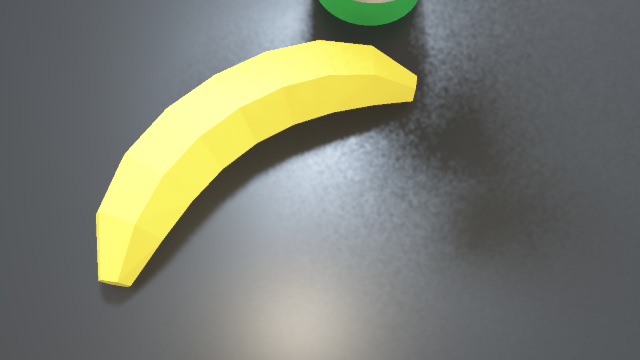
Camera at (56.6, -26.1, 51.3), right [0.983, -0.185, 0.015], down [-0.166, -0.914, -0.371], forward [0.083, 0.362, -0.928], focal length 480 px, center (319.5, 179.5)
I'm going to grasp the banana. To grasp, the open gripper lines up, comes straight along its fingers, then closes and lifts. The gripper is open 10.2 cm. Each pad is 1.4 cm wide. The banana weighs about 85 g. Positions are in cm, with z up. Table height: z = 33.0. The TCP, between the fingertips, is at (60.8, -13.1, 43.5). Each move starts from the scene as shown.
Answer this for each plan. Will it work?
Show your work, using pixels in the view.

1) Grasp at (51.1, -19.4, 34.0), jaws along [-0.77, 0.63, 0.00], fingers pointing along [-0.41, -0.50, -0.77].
Open fingertips: (31, 153) and (253, 279)
Their height above the table: 1.0 cm
Way in: clear.
The fingers overlap it by 3.1 cm from their tips.
Width at the pads: 3.2 cm
Once gripped, the pads press on it about 10° from head-on.
Weight: about 85 g
Center of mass: (242, 125)
The pads can hold that.
Answer: Yes

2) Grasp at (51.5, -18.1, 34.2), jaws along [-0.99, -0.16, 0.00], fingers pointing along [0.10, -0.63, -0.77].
Open fingertips: (7, 221) and (271, 138)
Their height above the table: 1.2 cm
Way in: a finger hits the banana at (249, 65).
Answer: No
